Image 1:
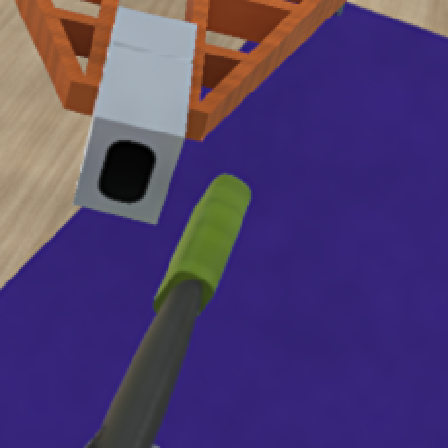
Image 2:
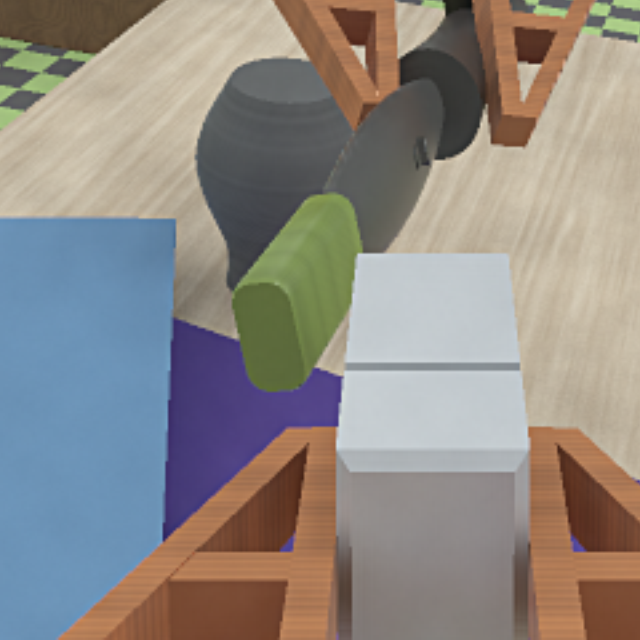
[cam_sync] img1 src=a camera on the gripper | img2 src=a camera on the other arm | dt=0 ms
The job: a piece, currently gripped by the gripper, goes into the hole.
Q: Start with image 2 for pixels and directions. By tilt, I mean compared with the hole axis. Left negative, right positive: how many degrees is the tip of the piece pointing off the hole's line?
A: -13°
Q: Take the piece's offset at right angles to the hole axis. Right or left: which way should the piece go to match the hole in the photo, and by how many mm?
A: Right, 11.7 mm
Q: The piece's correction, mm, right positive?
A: 11.7 mm
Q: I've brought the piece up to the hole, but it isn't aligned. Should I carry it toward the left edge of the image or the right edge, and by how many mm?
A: The right edge, 11.7 mm
